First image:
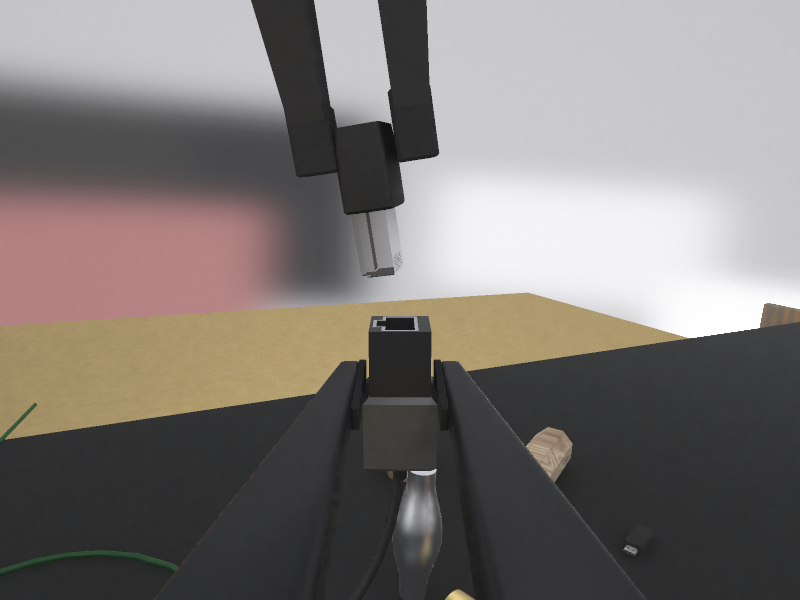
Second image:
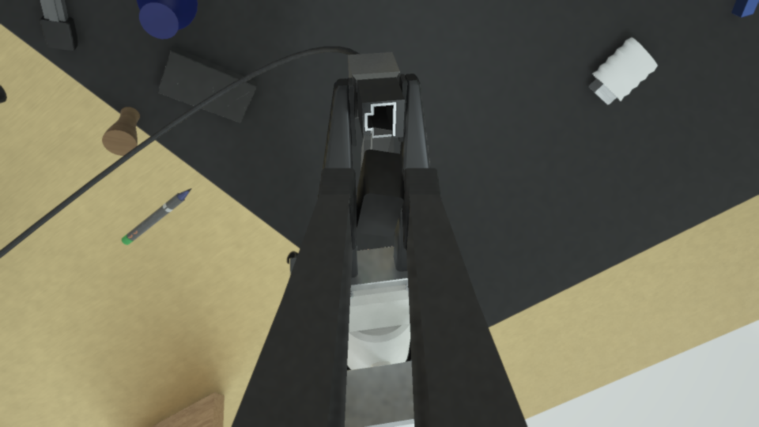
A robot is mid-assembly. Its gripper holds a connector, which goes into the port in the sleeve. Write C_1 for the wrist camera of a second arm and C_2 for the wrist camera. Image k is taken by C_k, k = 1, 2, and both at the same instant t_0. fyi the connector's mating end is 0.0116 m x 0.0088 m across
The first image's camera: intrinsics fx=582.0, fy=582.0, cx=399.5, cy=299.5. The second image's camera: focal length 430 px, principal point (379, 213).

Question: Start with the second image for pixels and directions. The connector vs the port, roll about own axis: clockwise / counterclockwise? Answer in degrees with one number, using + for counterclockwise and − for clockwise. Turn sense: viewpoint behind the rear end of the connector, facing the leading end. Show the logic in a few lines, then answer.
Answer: Across its leading end, its midline runs from (366, 141) to (392, 145)
Matched to the port, that would run from (366, 143) to (392, 143)
So it's rolled about 10° clockwise
Final answer: -10
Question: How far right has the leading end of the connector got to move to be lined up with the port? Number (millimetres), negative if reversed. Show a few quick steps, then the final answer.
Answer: Leading end at (379, 143), port at (383, 120)
Gap along the axis ≈ 12.8 mm
Pushed straight in, it lands at (374, 121)
Its miss has a component of 9.4 px left
Scale that way ≈ 2.86 px/mm
Offset = 9.4 / 2.86 = 3.3 mm
Final answer: 3.3
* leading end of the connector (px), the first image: (386, 271)
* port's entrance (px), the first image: (400, 323)
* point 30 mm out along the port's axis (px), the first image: (400, 198)
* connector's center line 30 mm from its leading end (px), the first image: (365, 143)
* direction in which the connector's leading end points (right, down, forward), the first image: [0.15, 0.96, 0.22]
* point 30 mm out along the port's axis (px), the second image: (398, 174)
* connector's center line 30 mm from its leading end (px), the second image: (379, 206)
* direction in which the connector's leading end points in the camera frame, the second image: [0.00, -0.71, 0.71]
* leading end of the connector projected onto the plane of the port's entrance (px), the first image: (386, 323)
